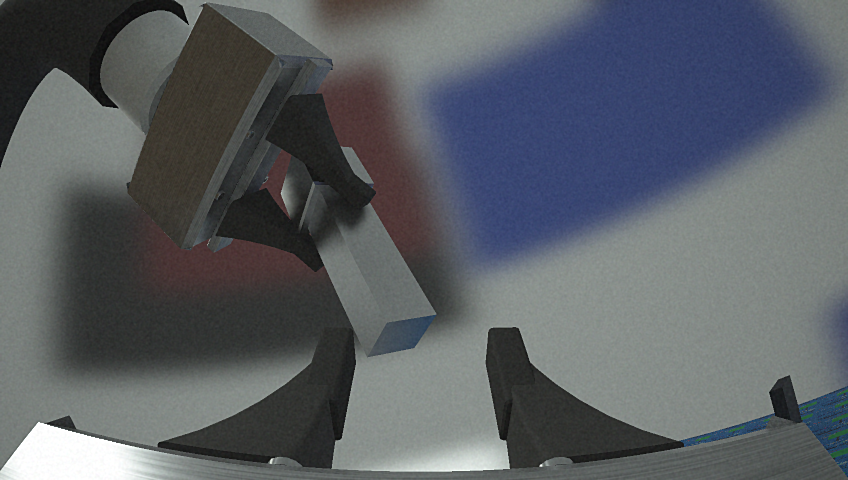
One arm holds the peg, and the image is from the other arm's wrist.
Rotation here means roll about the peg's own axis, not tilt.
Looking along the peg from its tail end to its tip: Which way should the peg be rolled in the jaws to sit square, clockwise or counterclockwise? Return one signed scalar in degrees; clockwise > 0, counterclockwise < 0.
-14.4

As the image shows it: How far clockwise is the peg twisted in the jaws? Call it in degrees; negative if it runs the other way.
-14.4
